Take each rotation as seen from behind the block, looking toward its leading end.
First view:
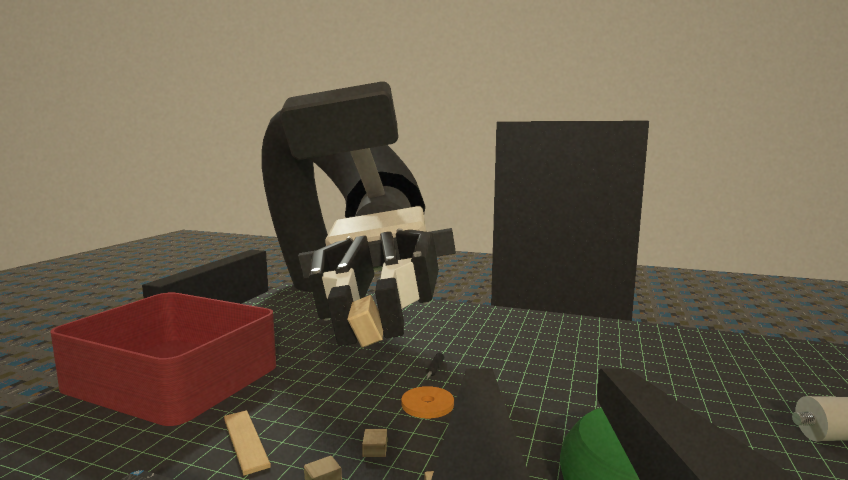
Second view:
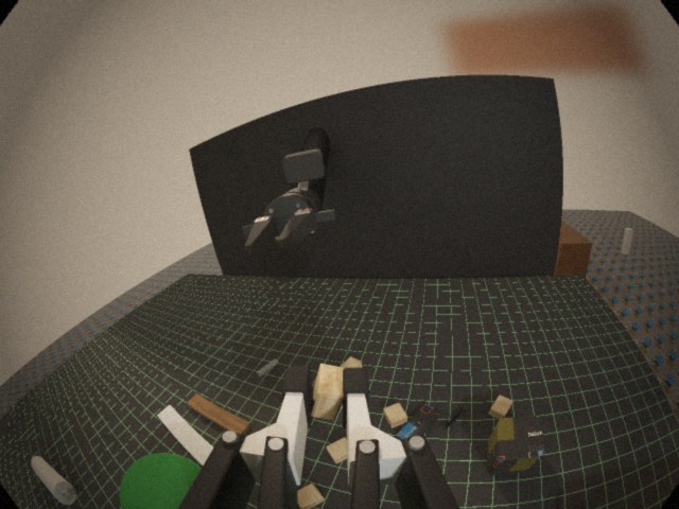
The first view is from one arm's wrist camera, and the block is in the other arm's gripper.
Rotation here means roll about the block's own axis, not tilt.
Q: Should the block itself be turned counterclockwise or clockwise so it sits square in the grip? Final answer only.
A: Counterclockwise
